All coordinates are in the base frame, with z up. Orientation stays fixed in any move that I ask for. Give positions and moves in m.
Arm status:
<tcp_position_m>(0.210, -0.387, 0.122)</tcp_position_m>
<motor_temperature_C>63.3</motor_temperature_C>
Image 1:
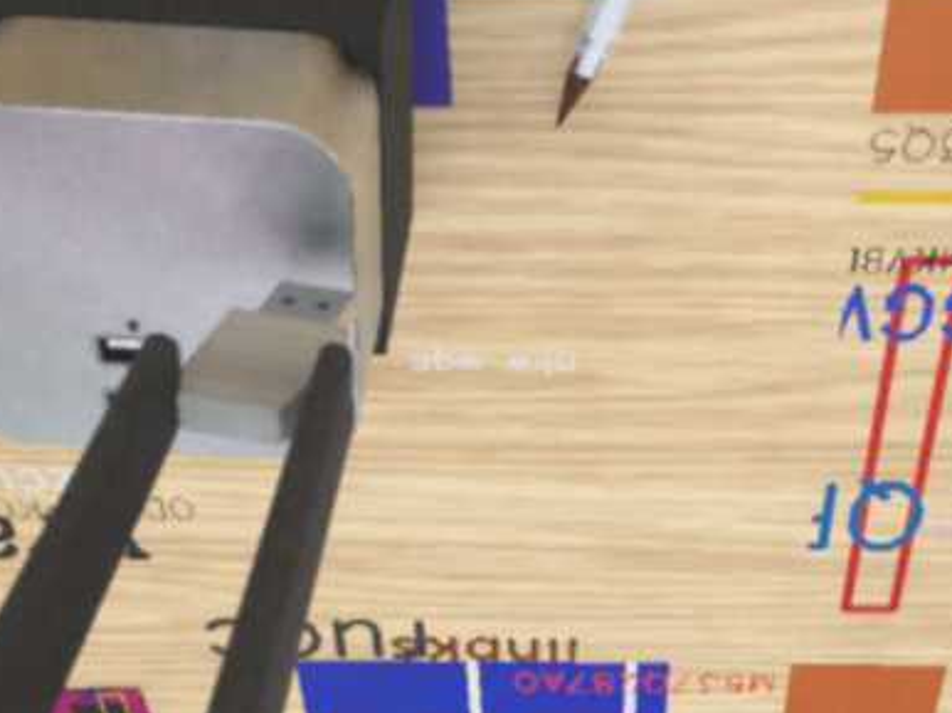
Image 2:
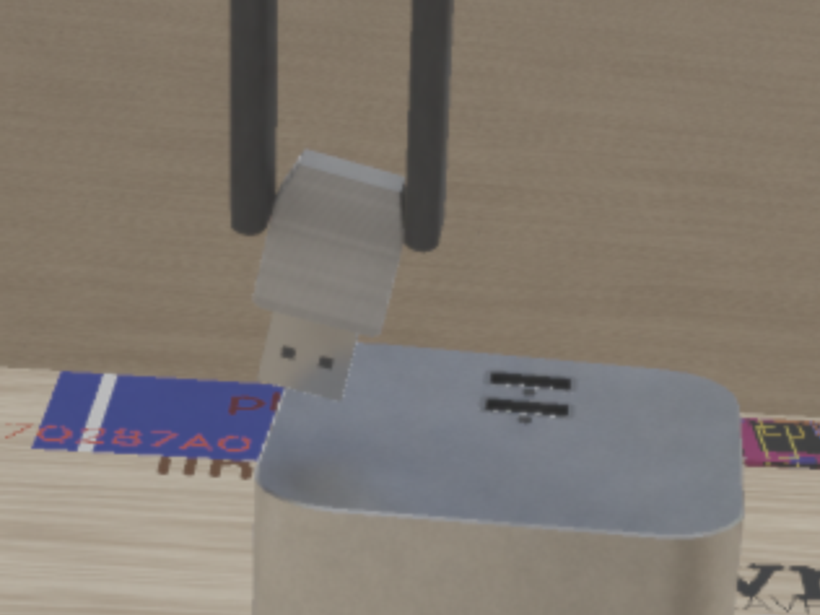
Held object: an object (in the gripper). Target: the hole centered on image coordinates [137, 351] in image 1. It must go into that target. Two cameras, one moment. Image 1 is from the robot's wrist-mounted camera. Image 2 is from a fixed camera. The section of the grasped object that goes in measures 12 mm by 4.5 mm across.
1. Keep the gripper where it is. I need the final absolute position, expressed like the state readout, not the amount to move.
(0.210, -0.387, 0.122)
